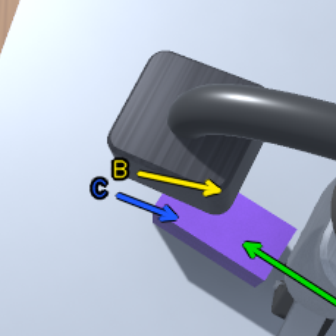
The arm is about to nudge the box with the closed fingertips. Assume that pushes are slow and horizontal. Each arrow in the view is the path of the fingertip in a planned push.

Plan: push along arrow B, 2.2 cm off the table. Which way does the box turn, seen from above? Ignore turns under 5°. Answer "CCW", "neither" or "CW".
CW
